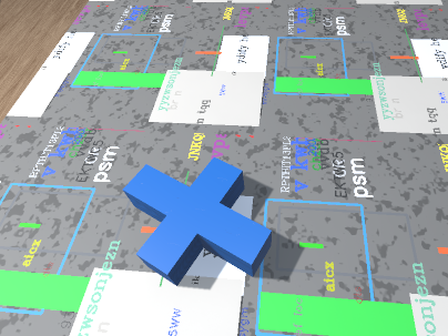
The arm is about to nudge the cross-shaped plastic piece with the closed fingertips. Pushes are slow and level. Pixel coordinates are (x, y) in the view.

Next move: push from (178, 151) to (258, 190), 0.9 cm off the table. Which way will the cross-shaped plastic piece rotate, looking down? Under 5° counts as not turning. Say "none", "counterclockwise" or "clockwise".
clockwise
